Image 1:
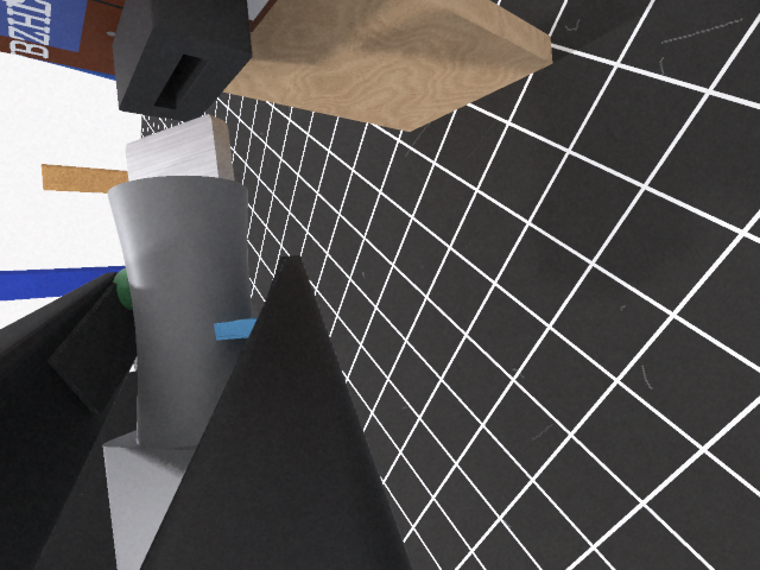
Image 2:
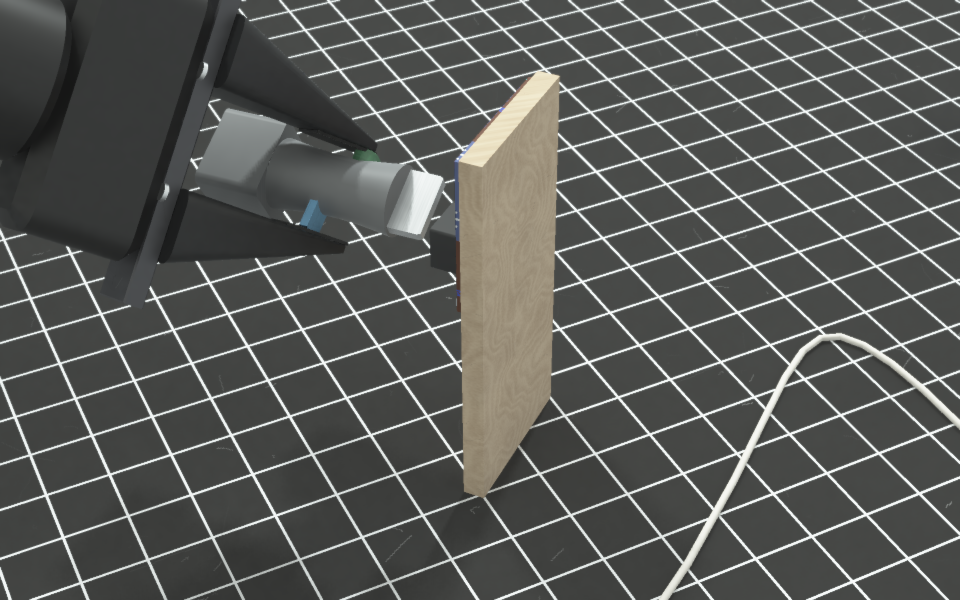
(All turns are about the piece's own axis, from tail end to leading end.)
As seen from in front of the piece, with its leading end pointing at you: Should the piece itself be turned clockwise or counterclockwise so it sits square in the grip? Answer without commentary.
counterclockwise

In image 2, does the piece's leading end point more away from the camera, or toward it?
toward

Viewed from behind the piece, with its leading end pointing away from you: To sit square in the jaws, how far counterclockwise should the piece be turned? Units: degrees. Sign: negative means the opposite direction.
-19

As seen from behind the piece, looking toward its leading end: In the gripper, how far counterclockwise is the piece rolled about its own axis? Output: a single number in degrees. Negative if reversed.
+19

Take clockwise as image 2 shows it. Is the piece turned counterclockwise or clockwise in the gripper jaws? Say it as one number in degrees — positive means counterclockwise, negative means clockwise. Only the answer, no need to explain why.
-19
